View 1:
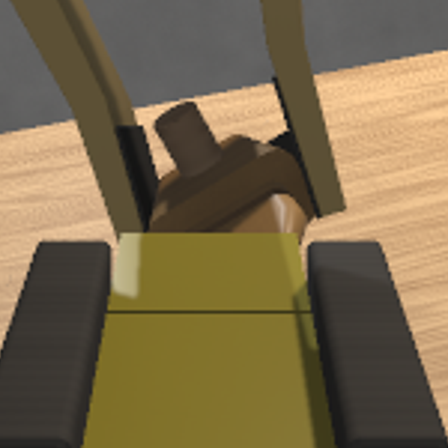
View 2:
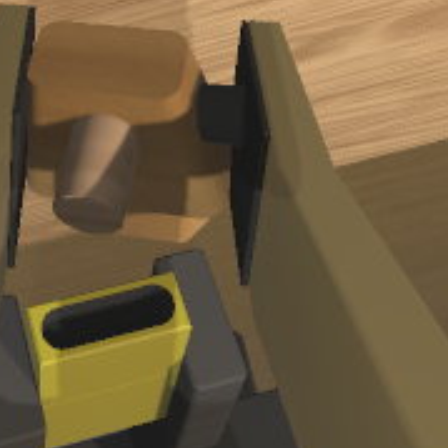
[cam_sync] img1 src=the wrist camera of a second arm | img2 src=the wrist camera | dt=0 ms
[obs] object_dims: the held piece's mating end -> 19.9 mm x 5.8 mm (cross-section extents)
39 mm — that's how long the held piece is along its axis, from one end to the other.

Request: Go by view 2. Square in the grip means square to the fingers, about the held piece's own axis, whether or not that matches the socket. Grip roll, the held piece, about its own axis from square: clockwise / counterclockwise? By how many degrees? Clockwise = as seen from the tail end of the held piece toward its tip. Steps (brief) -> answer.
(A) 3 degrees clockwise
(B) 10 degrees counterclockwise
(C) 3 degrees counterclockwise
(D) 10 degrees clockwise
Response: Across its tip, its midline runs from [98, 218] to [192, 231]
Square in the fingers, that would run from [97, 225] to [193, 223]
So it's rolled about 10° clockwise
Answer: D
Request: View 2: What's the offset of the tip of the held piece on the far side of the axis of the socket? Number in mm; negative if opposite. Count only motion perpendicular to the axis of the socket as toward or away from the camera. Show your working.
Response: View 2: tip at [144, 224], socket at [108, 316]
View 1: tip at [256, 264], socket at [209, 261]
Let g be the gap along the axis, d the offset away from view 2's camera, and s the offset to the right in view 2
s ≈ 3.1 mm
In view 2 it looks 13.0 mm out along the axis: 0.36 g + 0.93 d - 0.02 s = 13.0
In view 1 it looks -0.4 mm out along the axis: 0.5 g - 0.78 d + 0.38 s = -0.4
Solving: g = 11.7 mm, d = 9.5 mm
Answer: 9.5
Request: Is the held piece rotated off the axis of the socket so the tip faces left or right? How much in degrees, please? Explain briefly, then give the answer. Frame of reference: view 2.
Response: Tip at [144, 224]
30 mm back along its center line: [117, 103]
If it were straight, that would be at [164, 116]
The difference has a component of 48.3 px left
At about 8.04 px/mm, that's 48.3 / 8.04 = 6.0 mm
Its tail end leans asin(6.0 / 30) = 12° that way, so its tip points right
Answer: Right, 12 degrees
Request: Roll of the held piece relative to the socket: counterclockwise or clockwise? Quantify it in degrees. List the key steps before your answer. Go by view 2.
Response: Across its tip, its midline runs from [98, 218] to [192, 231]
Matched to the socket, that would run from [99, 239] to [190, 209]
So it's rolled about 28° clockwise
Answer: Clockwise, 28 degrees
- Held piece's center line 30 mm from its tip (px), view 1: [219, 194]
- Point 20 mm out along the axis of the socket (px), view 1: [209, 192]
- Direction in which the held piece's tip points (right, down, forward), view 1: [0.17, 0.11, -0.98]
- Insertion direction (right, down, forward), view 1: [0.00, 0.22, -0.97]
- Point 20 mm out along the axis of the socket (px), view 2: [117, 258]
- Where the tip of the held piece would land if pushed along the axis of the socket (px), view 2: [138, 259]
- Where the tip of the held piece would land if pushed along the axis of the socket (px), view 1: [260, 310]
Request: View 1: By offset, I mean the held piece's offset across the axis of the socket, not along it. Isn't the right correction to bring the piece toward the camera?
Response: Yes
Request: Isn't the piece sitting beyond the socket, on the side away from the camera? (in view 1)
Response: Yes
